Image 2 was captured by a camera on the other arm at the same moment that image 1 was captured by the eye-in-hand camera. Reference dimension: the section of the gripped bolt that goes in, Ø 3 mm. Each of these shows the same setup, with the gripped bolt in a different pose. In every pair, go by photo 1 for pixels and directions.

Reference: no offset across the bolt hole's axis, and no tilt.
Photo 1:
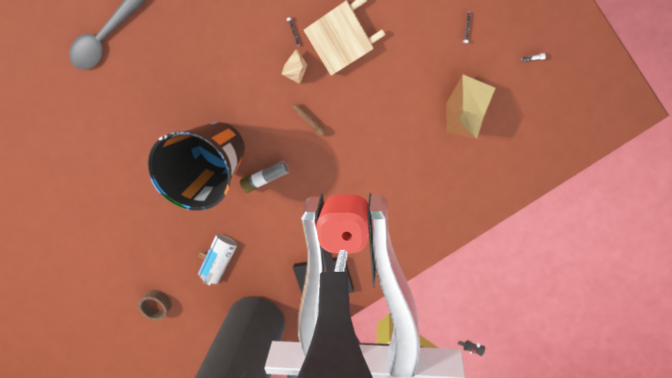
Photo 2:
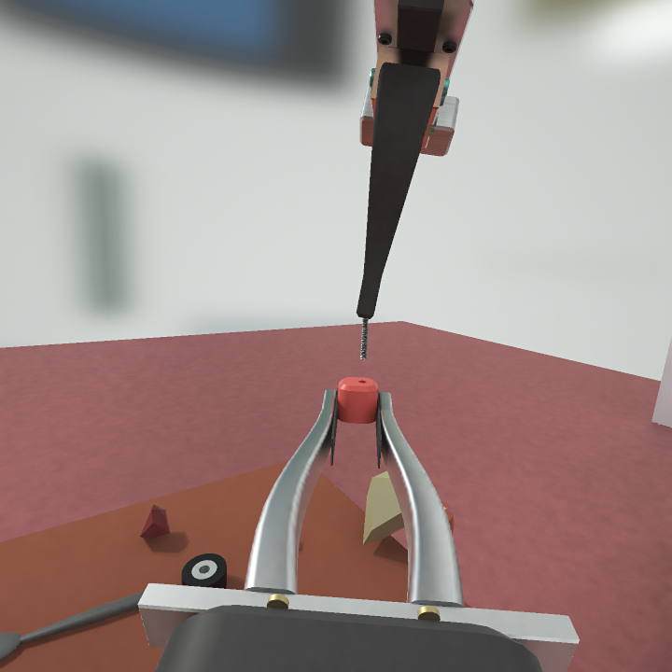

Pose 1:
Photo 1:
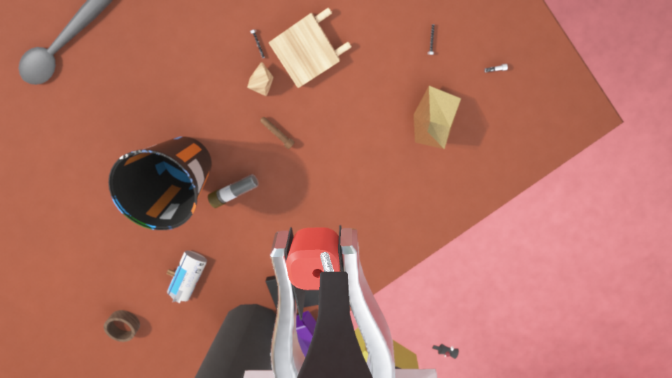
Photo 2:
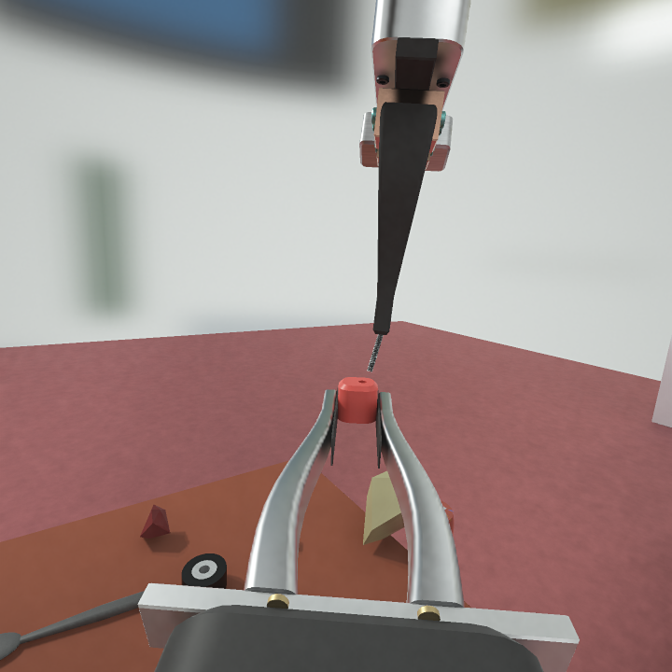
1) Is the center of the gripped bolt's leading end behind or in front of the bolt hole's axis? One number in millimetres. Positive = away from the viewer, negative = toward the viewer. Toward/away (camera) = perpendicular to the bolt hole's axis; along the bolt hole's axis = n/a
-10

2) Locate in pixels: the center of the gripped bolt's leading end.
(324, 255)

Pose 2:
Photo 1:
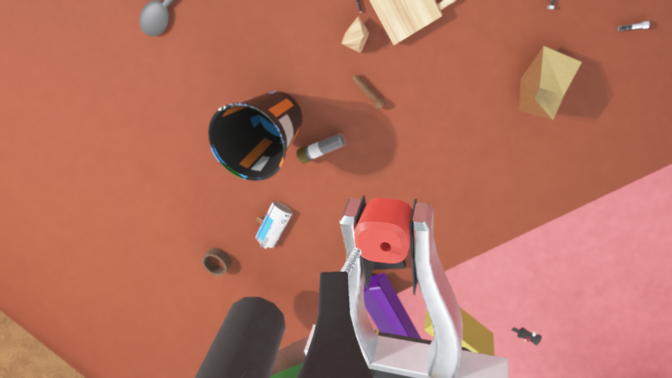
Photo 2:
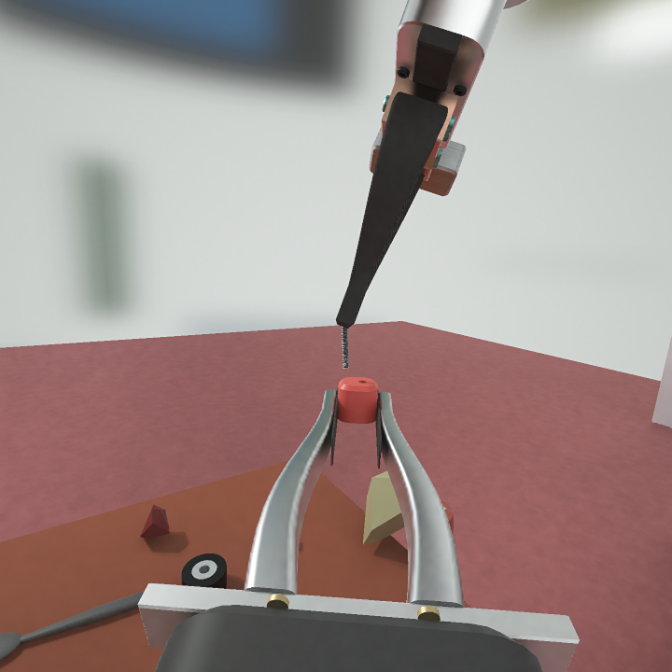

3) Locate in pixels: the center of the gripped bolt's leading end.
(357, 251)

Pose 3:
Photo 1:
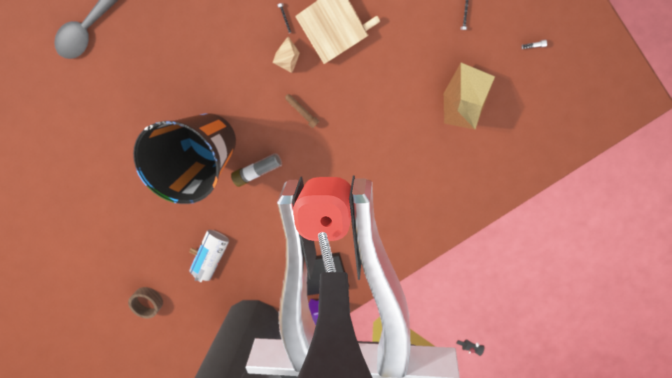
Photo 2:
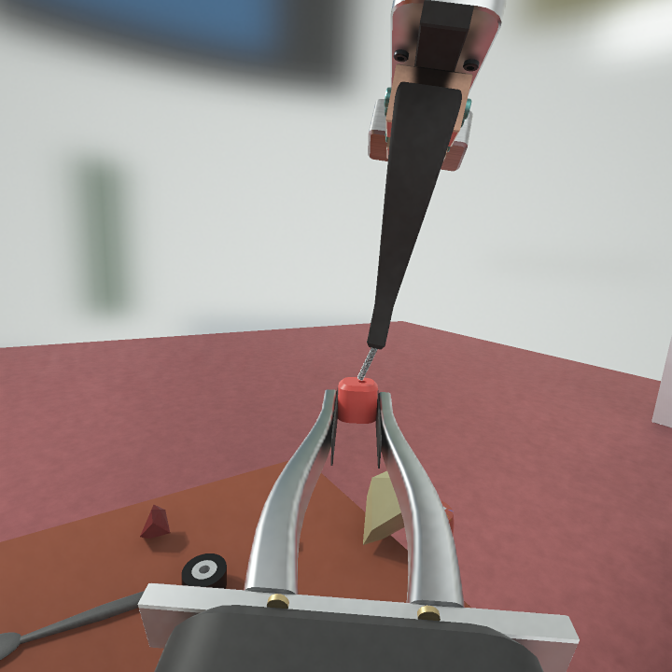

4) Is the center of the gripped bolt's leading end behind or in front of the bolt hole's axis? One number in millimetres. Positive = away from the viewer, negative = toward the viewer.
4

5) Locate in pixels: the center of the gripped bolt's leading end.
(322, 234)
